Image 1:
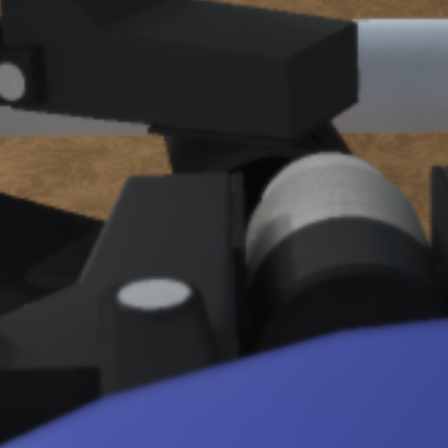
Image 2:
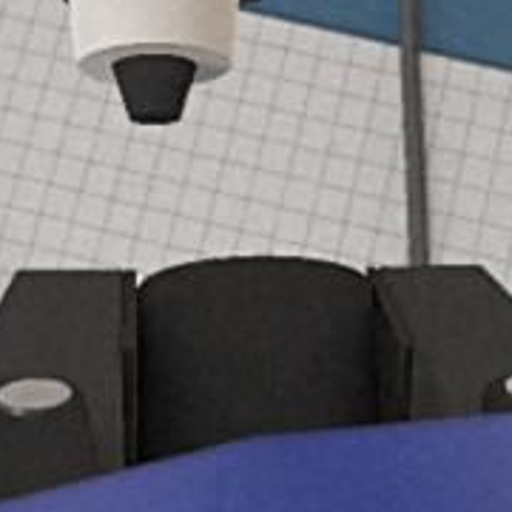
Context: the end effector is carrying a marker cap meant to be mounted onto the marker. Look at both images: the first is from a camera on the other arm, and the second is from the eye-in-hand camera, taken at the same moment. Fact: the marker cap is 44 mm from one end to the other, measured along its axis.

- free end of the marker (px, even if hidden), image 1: (325, 203)
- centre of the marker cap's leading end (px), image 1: (272, 225)
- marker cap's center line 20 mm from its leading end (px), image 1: (250, 171)
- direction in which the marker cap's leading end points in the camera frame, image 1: [0.12, 0.26, -0.96]
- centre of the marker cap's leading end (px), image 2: (253, 286)
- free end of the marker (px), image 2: (155, 119)
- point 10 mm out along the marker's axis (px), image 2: (156, 230)
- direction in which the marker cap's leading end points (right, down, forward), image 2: [-0.01, -0.95, 0.31]
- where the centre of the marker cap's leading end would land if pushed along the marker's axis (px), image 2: (249, 102)
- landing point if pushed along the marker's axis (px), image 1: (277, 279)

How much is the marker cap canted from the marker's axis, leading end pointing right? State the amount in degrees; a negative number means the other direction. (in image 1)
6

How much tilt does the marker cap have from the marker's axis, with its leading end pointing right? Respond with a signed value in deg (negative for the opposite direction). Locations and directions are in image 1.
6

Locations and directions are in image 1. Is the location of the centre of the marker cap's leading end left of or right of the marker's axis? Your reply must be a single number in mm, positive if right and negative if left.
-6.0

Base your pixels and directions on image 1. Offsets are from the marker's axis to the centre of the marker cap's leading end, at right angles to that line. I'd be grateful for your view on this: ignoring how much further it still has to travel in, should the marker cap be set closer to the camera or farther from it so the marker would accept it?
closer

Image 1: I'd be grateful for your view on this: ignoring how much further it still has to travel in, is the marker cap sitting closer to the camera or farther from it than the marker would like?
farther
